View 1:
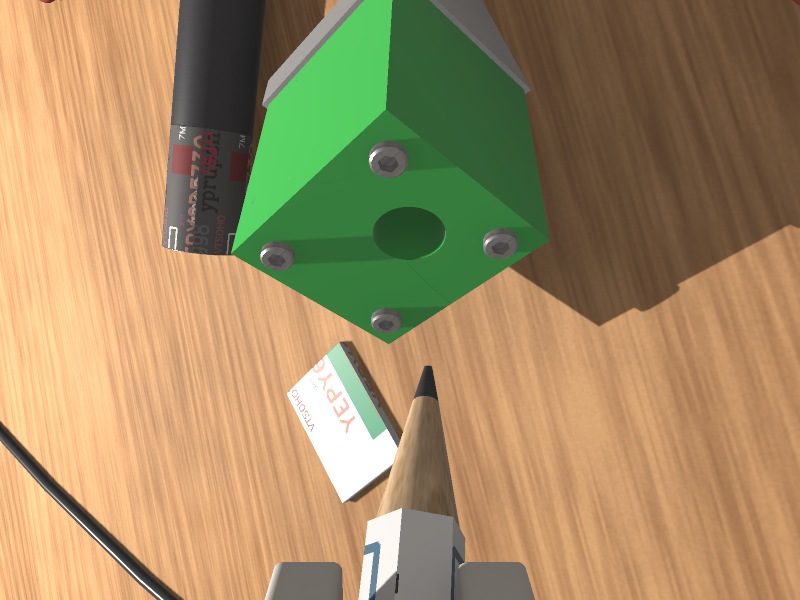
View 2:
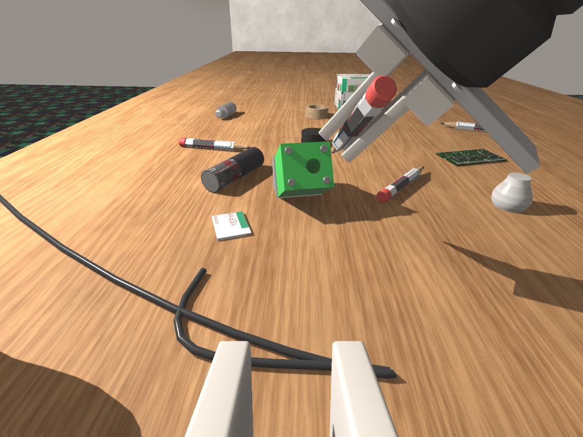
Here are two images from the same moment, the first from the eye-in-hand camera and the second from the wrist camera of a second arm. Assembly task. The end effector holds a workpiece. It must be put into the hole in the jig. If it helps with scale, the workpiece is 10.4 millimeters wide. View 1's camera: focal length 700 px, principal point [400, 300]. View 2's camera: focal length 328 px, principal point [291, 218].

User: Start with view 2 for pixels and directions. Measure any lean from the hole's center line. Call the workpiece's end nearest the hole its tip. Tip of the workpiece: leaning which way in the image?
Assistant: Right
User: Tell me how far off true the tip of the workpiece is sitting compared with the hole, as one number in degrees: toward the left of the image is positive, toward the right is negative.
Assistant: -3°
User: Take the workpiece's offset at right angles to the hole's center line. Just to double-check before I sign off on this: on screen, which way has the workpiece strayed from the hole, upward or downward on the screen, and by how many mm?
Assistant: Upward, 3 mm
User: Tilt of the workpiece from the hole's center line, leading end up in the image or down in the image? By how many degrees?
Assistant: down, 2 degrees
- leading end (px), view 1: [428, 367]
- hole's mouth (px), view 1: [409, 234]
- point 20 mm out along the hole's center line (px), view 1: [407, 334]
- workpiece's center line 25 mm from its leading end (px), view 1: [413, 573]
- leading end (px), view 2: [332, 152]
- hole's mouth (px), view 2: [313, 165]
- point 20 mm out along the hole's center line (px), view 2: [320, 159]
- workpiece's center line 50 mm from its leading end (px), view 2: [355, 124]
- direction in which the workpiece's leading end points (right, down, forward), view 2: [-0.11, 0.09, 0.99]
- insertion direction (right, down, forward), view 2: [-0.15, 0.05, 0.99]
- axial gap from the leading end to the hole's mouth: 30 mm
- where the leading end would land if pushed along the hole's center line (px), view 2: [321, 162]
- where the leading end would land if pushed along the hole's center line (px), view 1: [427, 205]
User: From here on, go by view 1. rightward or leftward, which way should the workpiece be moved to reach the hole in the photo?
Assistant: leftward
